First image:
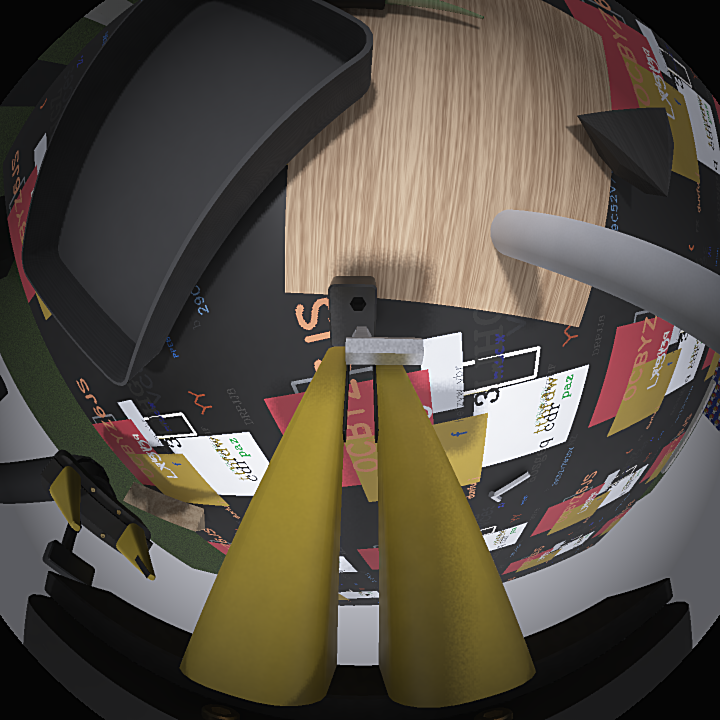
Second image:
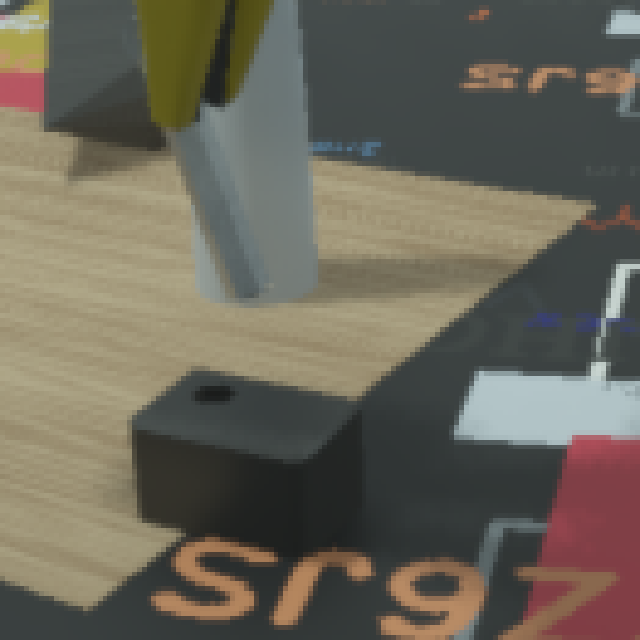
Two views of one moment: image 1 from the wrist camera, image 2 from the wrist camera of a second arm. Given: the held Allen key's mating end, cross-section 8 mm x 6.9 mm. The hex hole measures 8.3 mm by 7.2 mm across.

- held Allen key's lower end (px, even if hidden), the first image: (361, 334)
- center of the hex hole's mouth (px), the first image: (358, 303)
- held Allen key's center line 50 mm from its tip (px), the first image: (361, 352)
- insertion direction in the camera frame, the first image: [0.01, -0.50, 0.87]
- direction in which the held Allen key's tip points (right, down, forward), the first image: [0.01, -0.18, 0.98]
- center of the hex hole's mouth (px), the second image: (213, 394)
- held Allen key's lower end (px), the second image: (250, 293)
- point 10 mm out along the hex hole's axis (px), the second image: (209, 342)
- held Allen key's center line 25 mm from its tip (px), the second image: (198, 155)
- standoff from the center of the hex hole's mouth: 19.4 mm
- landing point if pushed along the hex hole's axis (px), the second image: (256, 397)
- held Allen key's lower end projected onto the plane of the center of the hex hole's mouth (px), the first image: (361, 318)

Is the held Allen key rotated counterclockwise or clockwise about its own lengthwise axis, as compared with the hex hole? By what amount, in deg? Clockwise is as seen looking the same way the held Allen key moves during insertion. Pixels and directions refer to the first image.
0°

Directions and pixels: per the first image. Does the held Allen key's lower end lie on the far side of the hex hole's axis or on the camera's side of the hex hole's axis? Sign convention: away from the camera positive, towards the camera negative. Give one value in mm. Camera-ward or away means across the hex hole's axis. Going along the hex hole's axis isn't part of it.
7.5

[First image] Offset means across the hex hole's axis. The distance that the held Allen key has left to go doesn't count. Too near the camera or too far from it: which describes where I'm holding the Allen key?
Too far from it.

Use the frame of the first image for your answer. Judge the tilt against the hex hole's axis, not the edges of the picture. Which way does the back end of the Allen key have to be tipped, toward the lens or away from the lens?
Away from the lens

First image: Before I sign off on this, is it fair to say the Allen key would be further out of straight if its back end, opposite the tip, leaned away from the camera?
No
